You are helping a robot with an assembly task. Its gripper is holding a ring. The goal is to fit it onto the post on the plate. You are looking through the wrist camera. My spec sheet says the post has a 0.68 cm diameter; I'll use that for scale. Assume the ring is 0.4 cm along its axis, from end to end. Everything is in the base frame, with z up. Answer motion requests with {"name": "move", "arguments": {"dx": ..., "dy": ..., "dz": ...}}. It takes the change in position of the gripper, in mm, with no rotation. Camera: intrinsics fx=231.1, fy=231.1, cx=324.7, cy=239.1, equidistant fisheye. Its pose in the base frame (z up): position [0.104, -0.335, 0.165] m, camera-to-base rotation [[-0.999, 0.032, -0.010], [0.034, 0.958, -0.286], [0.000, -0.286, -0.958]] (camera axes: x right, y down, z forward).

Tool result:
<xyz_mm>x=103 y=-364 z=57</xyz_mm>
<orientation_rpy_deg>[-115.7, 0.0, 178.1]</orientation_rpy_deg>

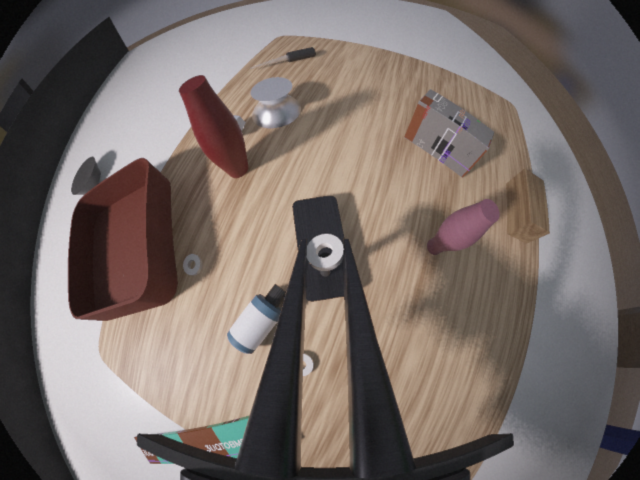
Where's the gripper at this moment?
x=103 y=-364 z=57
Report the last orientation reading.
[-115.7, 0.0, 178.1]
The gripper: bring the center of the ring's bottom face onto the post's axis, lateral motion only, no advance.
{"name": "move", "arguments": {"dx": 0, "dy": 1, "dz": 0}}
